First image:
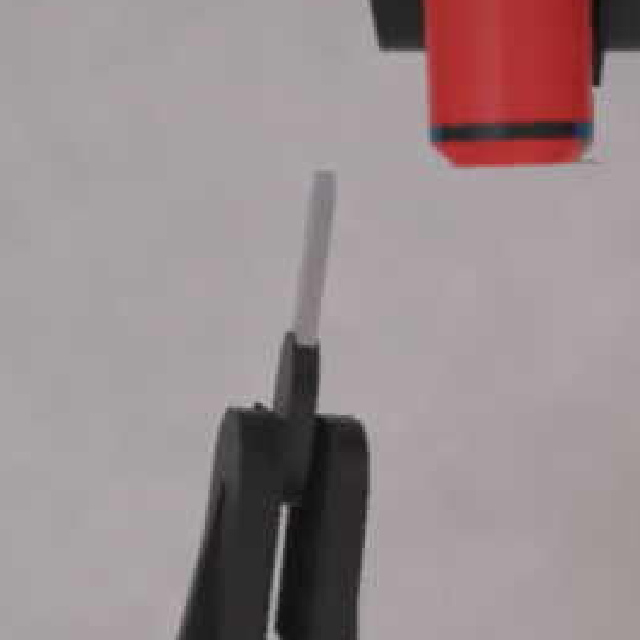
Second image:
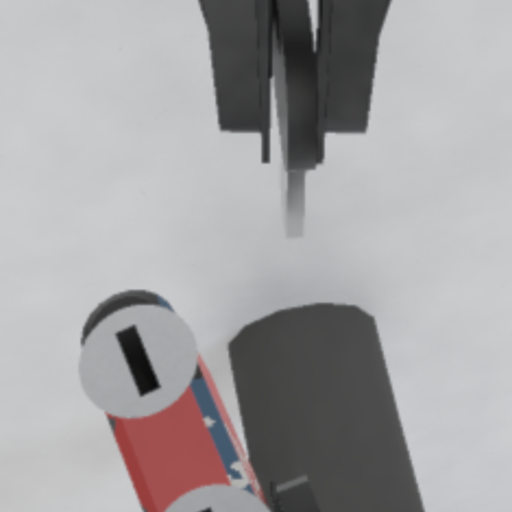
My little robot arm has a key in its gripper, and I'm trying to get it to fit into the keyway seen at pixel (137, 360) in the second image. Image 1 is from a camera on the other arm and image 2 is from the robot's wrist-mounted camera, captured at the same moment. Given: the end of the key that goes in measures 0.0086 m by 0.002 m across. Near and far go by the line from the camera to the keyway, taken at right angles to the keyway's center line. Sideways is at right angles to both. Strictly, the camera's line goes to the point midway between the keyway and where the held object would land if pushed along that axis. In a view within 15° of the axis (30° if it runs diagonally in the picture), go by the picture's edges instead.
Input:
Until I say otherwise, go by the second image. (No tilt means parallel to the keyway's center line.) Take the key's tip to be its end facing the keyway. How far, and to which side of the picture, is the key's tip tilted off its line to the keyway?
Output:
10.6° to the left
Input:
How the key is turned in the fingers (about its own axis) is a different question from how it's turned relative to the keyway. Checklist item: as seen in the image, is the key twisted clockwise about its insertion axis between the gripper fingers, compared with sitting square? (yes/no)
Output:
No
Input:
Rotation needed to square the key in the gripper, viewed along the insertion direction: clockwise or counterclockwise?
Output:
Clockwise
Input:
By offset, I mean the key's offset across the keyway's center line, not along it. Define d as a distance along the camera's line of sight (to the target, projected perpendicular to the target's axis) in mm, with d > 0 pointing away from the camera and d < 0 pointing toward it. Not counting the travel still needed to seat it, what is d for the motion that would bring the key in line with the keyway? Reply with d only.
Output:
-8
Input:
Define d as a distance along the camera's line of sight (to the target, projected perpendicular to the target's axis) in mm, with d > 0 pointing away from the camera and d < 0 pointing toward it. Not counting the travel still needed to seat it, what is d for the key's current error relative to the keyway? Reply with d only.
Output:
8
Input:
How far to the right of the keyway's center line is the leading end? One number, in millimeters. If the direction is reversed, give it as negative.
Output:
24
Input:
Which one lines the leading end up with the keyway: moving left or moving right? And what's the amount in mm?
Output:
Left, 24 mm
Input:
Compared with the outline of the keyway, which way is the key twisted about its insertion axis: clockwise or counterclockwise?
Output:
It's twisted clockwise.
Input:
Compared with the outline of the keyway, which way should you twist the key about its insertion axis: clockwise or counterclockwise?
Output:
Twist it counterclockwise.
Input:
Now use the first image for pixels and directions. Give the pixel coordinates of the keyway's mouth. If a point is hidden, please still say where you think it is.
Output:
(535, 162)
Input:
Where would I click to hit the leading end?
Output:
(325, 171)
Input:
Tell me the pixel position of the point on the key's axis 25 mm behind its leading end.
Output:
(295, 391)
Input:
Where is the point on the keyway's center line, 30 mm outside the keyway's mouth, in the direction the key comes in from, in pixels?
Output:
(543, 445)
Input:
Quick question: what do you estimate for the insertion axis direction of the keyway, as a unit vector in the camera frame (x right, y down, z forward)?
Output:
[-0.03, -0.99, -0.12]
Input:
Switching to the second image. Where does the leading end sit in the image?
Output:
(291, 222)
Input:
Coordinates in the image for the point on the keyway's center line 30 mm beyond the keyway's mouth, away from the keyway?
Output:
(54, 239)
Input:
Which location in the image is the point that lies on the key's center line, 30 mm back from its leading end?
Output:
(293, 56)
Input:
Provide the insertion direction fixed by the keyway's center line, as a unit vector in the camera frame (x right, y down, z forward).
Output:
[0.18, 0.42, 0.89]
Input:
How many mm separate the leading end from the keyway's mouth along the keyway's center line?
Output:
0 mm
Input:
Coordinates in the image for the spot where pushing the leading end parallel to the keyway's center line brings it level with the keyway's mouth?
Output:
(291, 223)
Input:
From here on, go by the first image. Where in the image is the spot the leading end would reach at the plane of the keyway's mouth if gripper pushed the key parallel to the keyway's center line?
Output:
(325, 168)
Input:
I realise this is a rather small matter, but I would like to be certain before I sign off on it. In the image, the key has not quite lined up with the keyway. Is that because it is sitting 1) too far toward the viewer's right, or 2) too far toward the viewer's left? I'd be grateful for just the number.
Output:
2
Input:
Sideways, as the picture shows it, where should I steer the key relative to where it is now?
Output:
Further right
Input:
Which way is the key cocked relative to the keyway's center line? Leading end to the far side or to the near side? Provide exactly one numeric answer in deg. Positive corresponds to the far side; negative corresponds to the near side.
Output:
-1.2
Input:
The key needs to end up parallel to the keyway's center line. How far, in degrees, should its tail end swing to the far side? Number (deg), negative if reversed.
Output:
-1.2
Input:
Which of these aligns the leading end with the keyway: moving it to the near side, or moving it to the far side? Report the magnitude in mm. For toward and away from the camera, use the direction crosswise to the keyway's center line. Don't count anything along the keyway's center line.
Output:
Near side, 11 mm
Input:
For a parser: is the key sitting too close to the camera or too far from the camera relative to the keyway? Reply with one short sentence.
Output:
It is too far from the camera.
